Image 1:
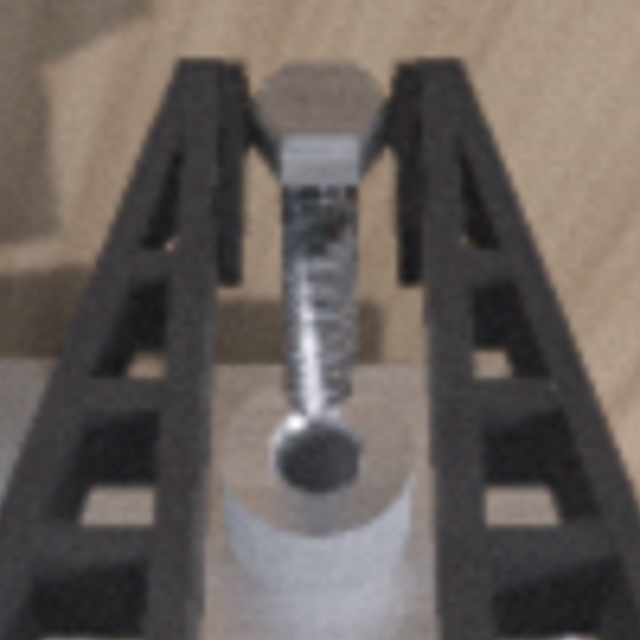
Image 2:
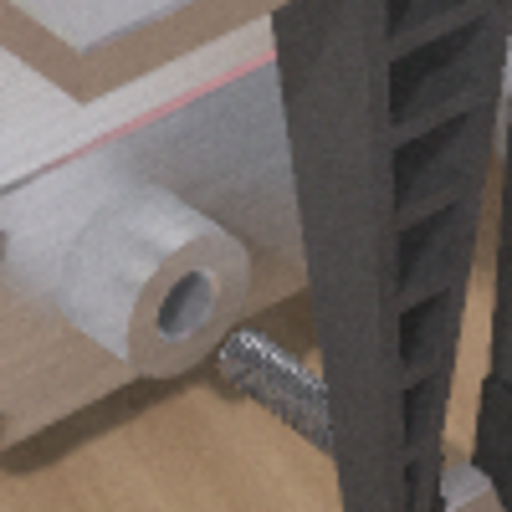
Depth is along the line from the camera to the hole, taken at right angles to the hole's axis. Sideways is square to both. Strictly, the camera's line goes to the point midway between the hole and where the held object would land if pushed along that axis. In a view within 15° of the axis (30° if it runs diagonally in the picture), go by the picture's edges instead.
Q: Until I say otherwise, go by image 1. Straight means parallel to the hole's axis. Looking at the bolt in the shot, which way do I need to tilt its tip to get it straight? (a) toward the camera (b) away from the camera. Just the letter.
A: b
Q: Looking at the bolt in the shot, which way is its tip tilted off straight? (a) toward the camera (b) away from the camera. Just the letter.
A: a
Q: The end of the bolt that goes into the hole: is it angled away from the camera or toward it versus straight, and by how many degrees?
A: Toward the camera, 3°
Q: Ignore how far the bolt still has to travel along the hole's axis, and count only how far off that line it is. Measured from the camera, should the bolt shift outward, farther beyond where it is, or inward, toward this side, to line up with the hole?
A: Inward
